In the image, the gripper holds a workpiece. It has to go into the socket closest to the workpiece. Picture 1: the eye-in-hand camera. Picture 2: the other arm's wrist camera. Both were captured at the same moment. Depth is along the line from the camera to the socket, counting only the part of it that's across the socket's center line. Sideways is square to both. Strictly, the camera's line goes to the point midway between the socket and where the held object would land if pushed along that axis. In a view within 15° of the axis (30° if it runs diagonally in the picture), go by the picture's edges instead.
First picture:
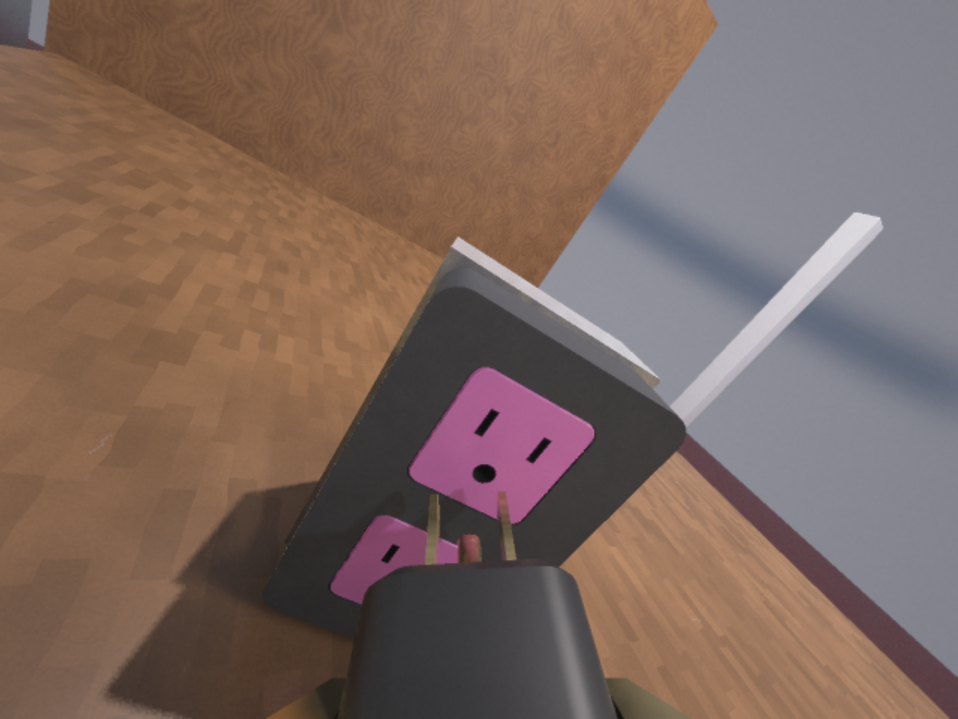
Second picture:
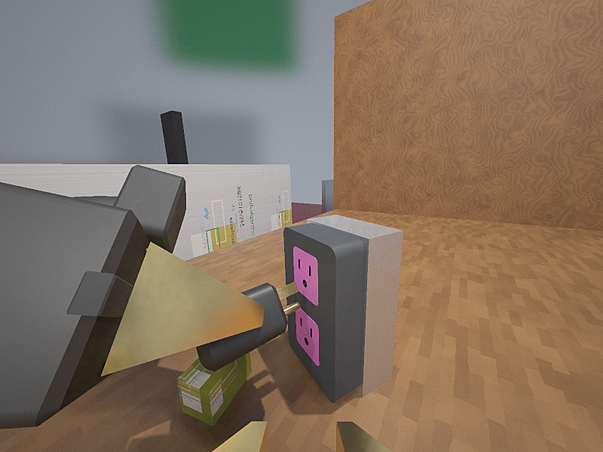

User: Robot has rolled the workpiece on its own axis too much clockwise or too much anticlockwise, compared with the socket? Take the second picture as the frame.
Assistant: anticlockwise
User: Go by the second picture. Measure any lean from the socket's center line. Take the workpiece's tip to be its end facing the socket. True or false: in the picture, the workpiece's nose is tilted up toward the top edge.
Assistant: True
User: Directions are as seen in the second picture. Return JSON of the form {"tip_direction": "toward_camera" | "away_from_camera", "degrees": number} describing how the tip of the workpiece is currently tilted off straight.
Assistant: {"tip_direction": "away_from_camera", "degrees": 3}
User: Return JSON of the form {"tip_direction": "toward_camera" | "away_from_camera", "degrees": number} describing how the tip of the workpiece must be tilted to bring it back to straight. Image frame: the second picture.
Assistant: {"tip_direction": "toward_camera", "degrees": 3}
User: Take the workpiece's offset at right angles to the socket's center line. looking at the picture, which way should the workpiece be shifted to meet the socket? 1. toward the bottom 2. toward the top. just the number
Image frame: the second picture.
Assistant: 2
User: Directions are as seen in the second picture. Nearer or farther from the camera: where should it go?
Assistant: nearer
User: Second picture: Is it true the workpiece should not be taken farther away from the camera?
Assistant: Yes
